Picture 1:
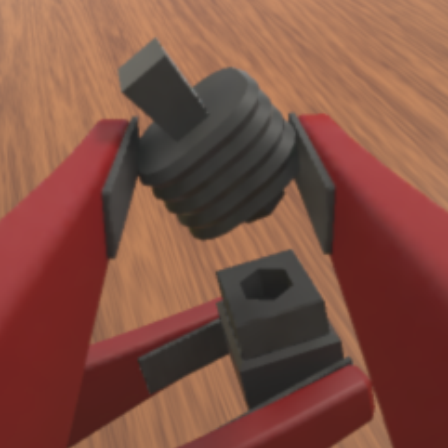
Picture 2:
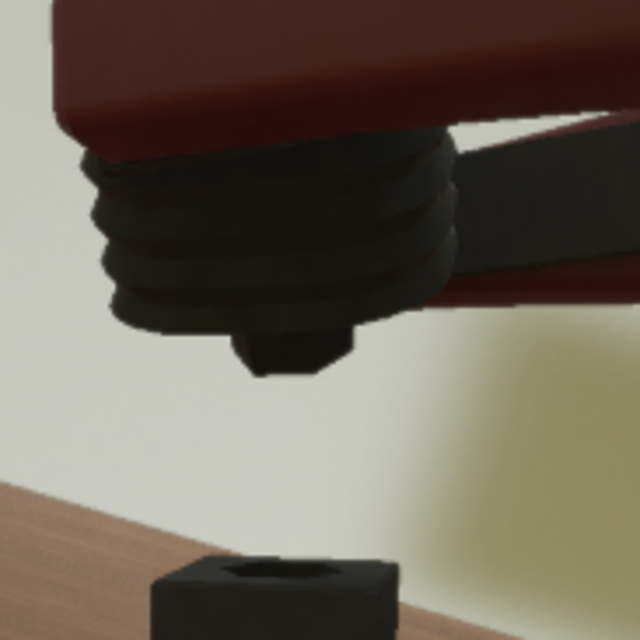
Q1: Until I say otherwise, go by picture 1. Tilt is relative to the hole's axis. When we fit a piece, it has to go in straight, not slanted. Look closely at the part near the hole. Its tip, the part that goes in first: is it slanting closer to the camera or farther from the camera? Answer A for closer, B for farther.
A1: B
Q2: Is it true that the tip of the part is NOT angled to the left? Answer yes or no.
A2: yes
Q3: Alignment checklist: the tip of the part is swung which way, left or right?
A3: right
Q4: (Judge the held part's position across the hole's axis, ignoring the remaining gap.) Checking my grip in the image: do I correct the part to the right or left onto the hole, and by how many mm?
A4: Left, 2.6 mm
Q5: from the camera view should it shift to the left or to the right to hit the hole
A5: to the left
